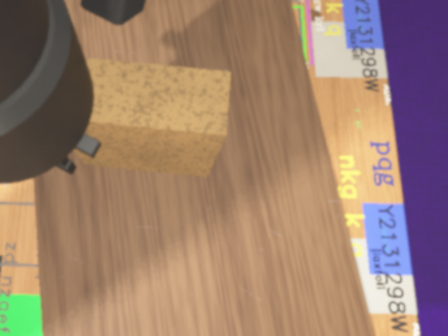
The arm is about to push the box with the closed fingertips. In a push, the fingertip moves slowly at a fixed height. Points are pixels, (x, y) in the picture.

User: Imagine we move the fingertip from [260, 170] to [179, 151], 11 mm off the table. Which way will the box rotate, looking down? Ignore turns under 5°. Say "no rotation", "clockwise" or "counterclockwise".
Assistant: no rotation
